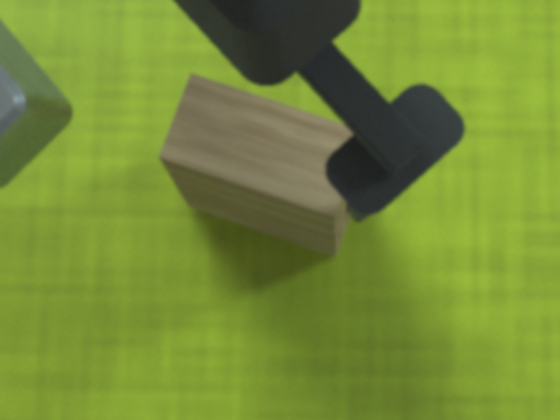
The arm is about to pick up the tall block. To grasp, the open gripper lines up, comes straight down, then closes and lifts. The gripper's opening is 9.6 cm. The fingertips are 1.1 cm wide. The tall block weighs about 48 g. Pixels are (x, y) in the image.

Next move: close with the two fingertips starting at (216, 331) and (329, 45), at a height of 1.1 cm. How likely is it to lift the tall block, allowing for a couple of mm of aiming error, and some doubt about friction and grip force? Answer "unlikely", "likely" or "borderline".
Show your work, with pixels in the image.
Way in: clear.
The fingers overlap it by 5.5 cm from their tips.
Width at the pads: 2.4 cm
Once gripped, the pads press on it head-on.
Weight: about 48 g
Center of mass: (268, 172), 0.0 cm horizontally from the middle of where it's gripped
The pads can hold that.
Answer: likely
